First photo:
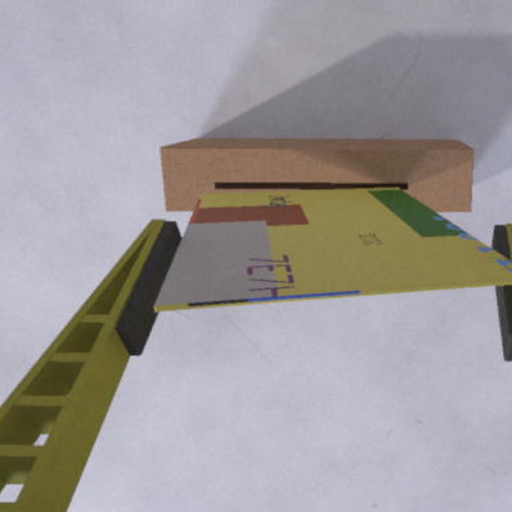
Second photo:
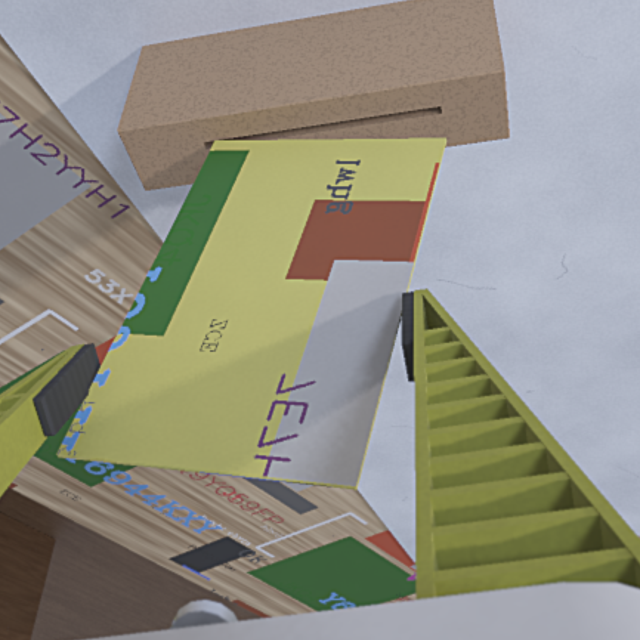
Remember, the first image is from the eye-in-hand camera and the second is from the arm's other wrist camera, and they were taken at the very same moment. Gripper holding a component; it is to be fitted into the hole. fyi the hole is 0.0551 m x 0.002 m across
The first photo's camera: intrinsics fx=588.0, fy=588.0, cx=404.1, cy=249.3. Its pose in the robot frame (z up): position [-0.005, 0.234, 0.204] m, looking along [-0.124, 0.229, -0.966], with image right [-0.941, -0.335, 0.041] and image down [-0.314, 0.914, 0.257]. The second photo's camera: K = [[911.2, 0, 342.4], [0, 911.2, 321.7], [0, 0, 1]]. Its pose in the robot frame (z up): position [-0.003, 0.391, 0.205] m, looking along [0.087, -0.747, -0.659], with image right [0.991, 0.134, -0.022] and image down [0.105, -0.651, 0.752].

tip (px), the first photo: x=303, y=192
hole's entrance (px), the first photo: x=312, y=186
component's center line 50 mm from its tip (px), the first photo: x=327, y=234
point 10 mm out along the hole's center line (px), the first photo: x=307, y=191
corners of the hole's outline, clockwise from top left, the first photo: x=215, y=182, x=406, y=182, x=406, y=189, x=216, y=189
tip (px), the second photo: x=326, y=140
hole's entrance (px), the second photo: x=320, y=128
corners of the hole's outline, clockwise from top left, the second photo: x=204, y=142, x=439, y=106, x=440, y=113, x=207, y=149
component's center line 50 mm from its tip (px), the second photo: x=261, y=308
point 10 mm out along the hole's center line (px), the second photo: x=318, y=156
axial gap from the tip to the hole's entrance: 5.9 mm
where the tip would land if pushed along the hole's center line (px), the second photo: x=327, y=124
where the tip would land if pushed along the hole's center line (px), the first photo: x=305, y=188
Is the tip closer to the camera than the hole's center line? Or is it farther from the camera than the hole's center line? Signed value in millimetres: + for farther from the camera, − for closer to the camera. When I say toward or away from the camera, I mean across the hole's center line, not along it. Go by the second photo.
-1.2
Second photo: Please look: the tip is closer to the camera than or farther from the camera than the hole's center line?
closer
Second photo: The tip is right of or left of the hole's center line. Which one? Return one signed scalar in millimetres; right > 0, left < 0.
1.5
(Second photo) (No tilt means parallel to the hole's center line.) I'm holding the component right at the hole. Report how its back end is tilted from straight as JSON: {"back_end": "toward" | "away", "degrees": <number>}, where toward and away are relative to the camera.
{"back_end": "away", "degrees": 3}
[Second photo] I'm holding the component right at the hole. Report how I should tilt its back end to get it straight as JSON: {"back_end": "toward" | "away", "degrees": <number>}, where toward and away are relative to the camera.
{"back_end": "toward", "degrees": 3}
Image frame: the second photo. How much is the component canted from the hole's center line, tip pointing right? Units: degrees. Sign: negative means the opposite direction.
12
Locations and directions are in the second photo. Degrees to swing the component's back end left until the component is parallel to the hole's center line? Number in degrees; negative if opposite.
-12
